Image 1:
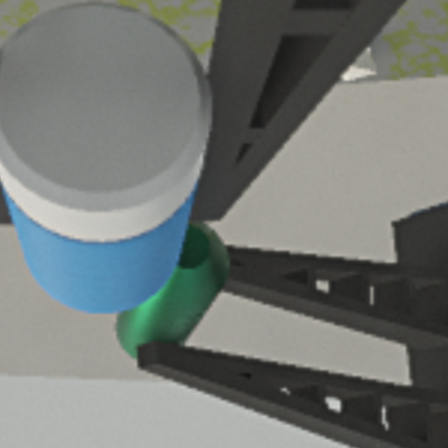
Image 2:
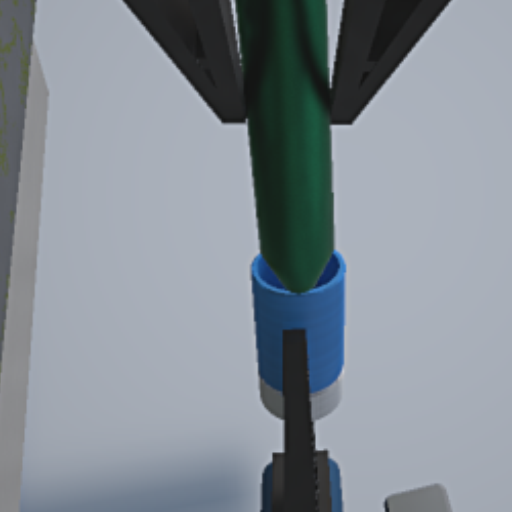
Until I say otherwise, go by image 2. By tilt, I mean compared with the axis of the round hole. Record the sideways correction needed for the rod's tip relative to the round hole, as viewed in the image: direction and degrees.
Left, 2°
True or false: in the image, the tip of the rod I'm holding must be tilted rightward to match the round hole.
False
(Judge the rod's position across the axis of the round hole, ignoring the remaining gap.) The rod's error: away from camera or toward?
Toward the camera.
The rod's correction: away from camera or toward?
Away from the camera.
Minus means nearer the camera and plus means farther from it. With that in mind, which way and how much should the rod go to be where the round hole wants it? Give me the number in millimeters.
+12 mm
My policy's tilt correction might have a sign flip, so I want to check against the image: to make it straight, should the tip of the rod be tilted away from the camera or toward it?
The tip should be tilted away from the camera.
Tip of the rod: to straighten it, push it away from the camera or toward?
Away
